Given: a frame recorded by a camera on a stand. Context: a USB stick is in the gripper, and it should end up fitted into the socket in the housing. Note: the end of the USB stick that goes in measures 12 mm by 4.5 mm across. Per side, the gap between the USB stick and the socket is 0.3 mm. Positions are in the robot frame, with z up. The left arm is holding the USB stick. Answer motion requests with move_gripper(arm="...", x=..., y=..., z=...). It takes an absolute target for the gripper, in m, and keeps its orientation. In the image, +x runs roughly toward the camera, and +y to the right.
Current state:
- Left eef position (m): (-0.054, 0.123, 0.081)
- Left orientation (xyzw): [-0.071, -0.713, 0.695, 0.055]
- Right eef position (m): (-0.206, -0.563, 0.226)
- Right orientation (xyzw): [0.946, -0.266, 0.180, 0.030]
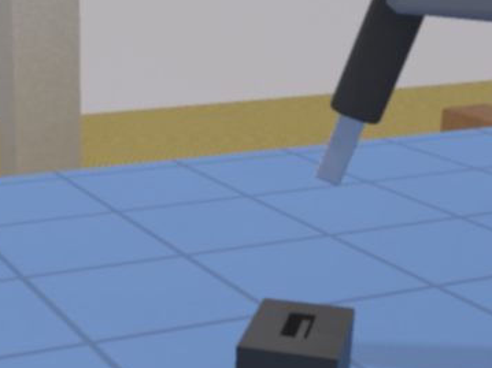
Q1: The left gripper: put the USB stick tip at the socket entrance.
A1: move_gripper(arm="left", x=-0.056, y=0.119, z=0.051)
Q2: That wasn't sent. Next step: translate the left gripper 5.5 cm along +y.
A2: move_gripper(arm="left", x=-0.054, y=0.178, z=0.081)
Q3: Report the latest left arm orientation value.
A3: [-0.071, -0.713, 0.695, 0.055]
